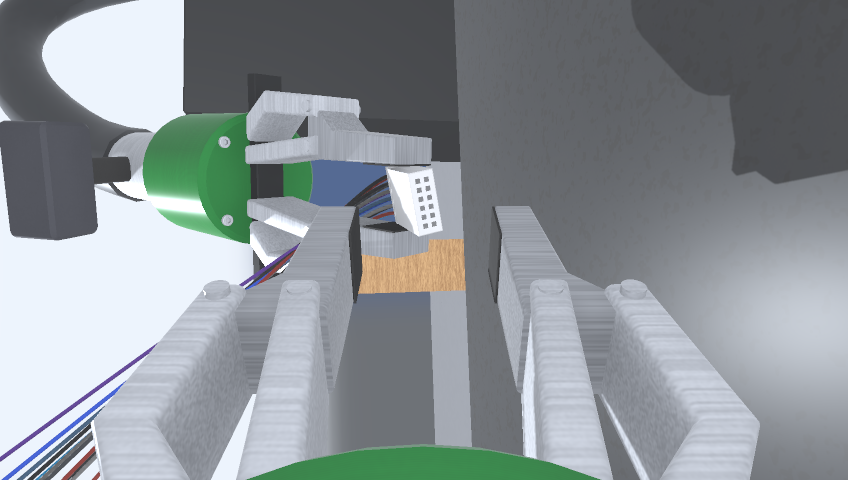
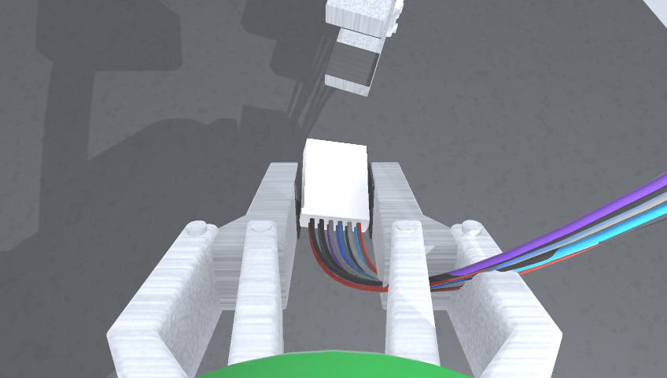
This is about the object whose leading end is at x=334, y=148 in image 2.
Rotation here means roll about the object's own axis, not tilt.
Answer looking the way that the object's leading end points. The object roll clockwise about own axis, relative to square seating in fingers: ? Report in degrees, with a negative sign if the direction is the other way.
12
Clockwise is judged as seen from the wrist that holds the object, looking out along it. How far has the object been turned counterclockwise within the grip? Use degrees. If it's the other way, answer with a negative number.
-12
